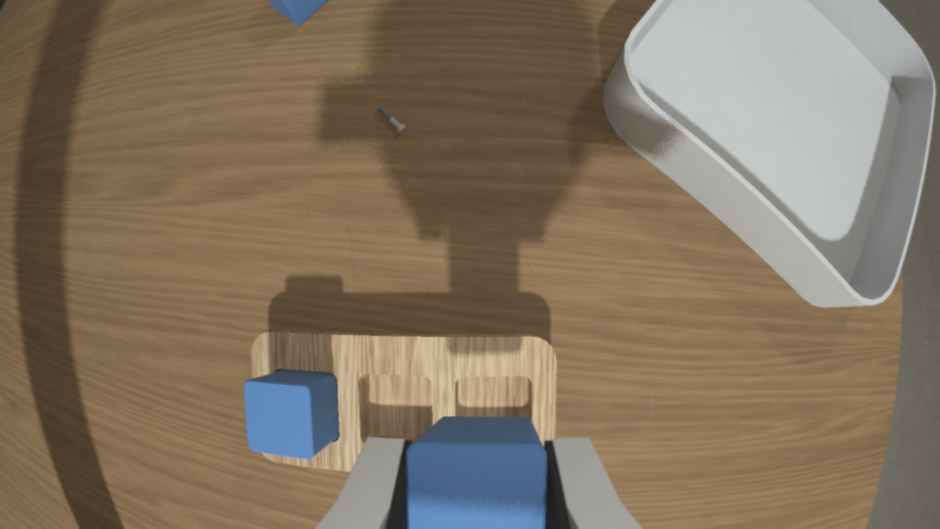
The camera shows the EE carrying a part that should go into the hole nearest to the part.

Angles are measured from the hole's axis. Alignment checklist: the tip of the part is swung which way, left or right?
right

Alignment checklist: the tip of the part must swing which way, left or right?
left

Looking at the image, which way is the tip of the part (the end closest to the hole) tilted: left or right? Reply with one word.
right

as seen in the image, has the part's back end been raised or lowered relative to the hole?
it's been raised.

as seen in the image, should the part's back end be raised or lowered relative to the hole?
it should be lowered.

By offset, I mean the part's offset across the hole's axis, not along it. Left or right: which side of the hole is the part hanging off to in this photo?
left

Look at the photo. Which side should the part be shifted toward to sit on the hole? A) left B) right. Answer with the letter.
B

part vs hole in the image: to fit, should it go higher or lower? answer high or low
high
